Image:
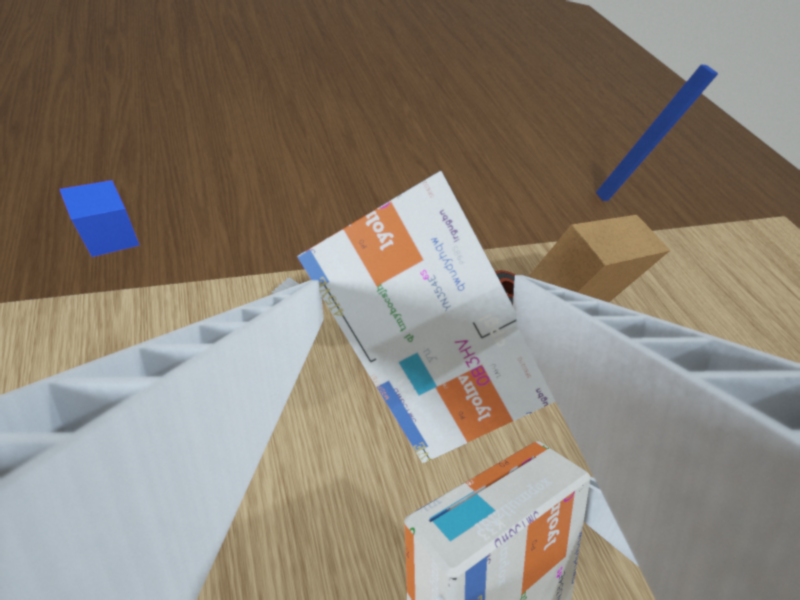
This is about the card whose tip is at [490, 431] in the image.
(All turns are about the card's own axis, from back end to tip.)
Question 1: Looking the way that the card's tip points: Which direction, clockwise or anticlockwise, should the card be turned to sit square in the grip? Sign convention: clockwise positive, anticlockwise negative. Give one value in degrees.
-2
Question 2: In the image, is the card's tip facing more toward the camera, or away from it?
away
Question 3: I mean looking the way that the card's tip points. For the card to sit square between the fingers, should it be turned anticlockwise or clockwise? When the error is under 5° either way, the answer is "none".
none
